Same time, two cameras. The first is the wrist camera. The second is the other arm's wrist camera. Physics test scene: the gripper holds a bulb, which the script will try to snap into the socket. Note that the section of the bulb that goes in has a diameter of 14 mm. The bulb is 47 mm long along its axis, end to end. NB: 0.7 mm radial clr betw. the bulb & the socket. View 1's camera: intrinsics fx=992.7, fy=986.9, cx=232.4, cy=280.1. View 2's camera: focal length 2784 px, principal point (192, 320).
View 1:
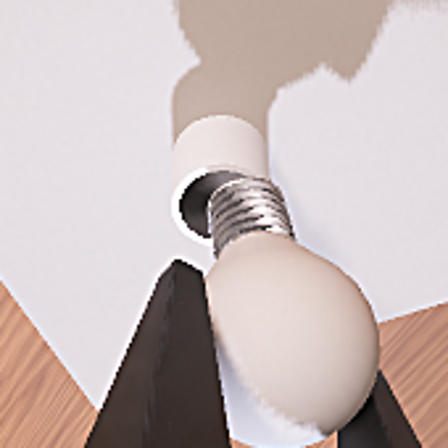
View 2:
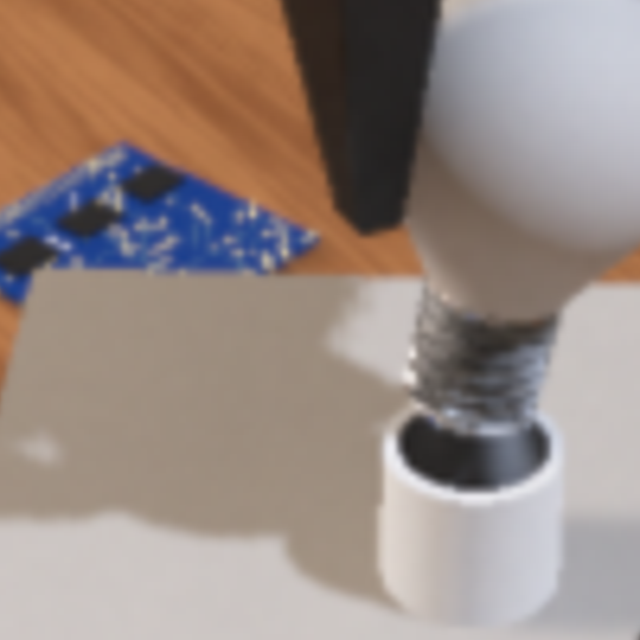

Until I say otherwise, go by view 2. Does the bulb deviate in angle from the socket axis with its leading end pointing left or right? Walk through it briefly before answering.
Leading end at (469, 398)
30 mm back along its center line: (531, 138)
If it were straight, that would be at (476, 142)
The difference has a component of 55.1 px right
At about 10.66 px/mm, that's 55.1 / 10.66 = 5.2 mm
Its tail end leans asin(5.2 / 30) = 10° that way, so its leading end points left
So: Left

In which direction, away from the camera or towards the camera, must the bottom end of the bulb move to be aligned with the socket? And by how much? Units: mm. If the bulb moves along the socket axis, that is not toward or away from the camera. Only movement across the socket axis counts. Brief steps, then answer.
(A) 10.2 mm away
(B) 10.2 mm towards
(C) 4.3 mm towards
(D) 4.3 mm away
View 2: leading end at (469, 398), socket at (473, 445)
View 1: leading end at (245, 204), socket at (222, 206)
Let g be the gap along the axis, d the offset away from view 2's camera, and s the offset to the right in view 2
s ≈ -0.5 mm
In view 2 it looks 4.7 mm out along the axis: 0.79 g + 0.61 d = 4.7
In view 1 it looks 3.9 mm across the axis (right is positive): 0.94 d + 0.35 s = 3.9
Solving: g = 2.6 mm, d = 4.3 mm
So: C

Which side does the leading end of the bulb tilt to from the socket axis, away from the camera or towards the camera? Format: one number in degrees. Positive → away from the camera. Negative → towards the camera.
-3
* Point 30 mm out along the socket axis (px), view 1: (227, 320)
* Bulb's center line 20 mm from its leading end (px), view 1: (264, 289)
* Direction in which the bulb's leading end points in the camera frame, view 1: [-0.15, -0.73, 0.66]
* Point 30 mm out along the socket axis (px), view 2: (481, 189)
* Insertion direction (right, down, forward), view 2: [0.03, 0.82, 0.57]
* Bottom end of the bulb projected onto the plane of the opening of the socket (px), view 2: (468, 418)
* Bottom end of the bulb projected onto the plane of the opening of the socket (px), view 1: (244, 196)

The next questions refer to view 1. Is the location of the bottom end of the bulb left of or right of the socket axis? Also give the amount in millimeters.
4.0 mm right
